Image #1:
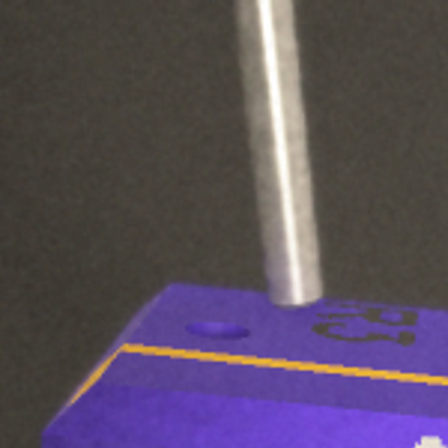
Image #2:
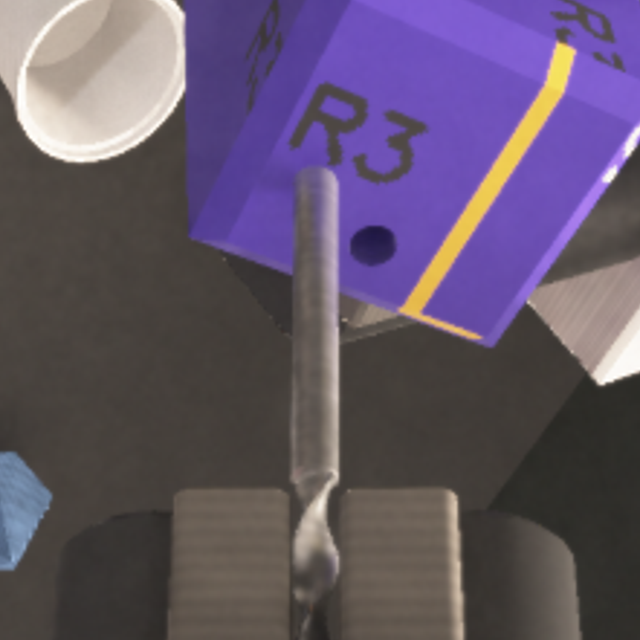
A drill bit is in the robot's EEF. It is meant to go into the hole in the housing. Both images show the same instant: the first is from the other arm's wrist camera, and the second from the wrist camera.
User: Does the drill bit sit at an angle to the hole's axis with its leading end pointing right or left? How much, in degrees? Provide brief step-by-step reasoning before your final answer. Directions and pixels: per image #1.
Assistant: Leading end at (296, 303)
10 mm back along its center line: (274, 109)
If it were straight, that would be at (310, 108)
The difference has a component of 36.6 px left
At about 19.18 px/mm, that's 36.6 / 19.18 = 1.9 mm
Its back end leans asin(1.9 / 10) = 11° that way, so its leading end points right
Final answer: 11° right

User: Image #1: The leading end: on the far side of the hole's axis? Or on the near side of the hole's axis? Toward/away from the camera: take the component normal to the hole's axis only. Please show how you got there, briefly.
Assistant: Image #1: leading end at (296, 303), hole at (218, 330)
Image #2: leading end at (315, 179), hole at (373, 245)
Let g be the gap along the axis, d the offset away from image #1's camera, and s the offset to the right in image #1
s ≈ 4.1 mm
In image #1 it looks 1.8 mm out along the axis: 0.97 g + 0.23 d - 0.01 s = 1.8
In image #2 it looks -3.4 mm across the axis (right is positive): -0.88 d + 0.48 s = -3.4
Solving: g = 0.5 mm, d = 6.1 mm
Final answer: Far side
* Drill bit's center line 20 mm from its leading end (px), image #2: (315, 411)
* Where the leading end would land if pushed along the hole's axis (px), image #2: (314, 176)
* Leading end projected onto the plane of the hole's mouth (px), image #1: (296, 310)

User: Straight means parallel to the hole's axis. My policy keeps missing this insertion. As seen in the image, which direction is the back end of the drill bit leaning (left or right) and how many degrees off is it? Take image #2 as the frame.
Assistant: Left, 4 degrees

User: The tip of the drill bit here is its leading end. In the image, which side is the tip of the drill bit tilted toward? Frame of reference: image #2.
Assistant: Right
